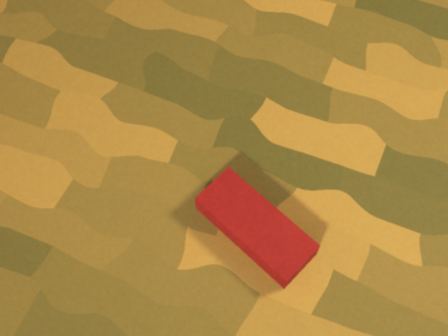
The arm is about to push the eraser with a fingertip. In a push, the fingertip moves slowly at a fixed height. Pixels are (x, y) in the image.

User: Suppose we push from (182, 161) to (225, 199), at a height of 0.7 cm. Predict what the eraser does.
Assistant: It slides along with almost no turn.
